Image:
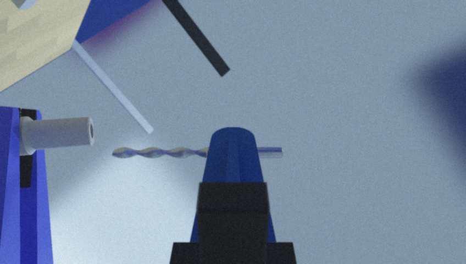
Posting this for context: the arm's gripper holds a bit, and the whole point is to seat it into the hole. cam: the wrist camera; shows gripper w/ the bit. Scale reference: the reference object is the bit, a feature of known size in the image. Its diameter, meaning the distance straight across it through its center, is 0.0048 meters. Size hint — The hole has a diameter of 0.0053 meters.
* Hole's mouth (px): [91, 130]
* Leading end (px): [113, 152]
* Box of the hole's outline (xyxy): [90, 123, 93, 138]
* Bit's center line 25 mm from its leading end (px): [173, 152]
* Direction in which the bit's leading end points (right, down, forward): [-1.00, 0.00, 0.00]
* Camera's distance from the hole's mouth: 13.5 cm
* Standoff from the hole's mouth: 4.5 mm
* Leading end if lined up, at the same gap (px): [104, 129]
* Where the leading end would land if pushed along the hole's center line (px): [102, 153]
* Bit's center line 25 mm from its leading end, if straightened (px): [174, 147]

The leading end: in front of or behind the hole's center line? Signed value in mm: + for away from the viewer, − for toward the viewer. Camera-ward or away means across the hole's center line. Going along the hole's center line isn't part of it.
19.6

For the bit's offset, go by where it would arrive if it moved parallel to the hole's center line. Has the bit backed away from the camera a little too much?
Yes

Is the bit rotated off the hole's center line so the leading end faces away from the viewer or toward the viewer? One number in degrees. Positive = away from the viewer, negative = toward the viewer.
12

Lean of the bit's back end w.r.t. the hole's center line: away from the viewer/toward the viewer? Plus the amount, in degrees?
12° toward
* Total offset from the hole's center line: 21.6 mm
